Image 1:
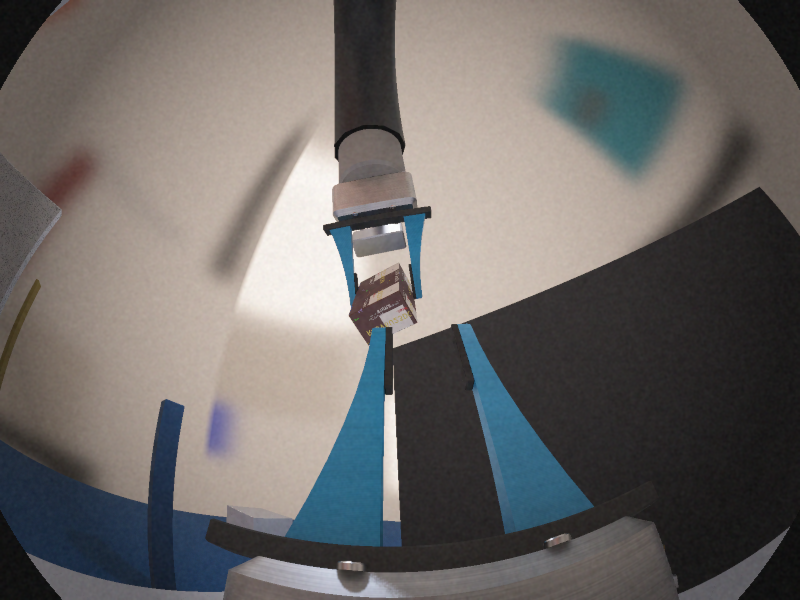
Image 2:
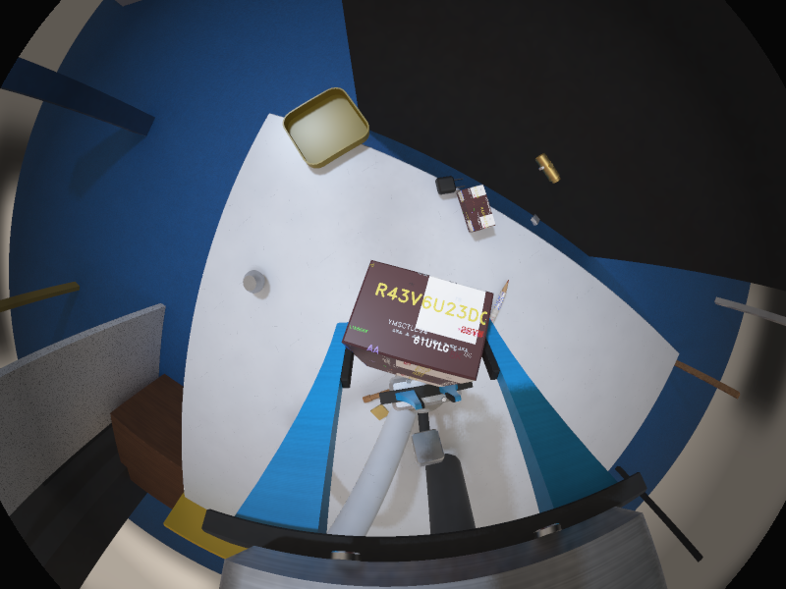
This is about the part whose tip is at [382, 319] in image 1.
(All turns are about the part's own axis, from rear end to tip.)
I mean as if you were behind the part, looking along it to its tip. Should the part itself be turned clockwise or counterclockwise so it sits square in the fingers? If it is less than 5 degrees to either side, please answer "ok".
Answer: counterclockwise
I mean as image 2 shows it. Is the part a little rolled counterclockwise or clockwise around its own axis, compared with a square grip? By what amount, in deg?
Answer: clockwise, 19 degrees
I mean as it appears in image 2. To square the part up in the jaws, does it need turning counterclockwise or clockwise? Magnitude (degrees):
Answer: counterclockwise, 19 degrees
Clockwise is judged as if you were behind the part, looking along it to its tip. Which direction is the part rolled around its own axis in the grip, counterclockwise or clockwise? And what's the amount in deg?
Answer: clockwise, 19 degrees
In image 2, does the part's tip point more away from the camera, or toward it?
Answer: away
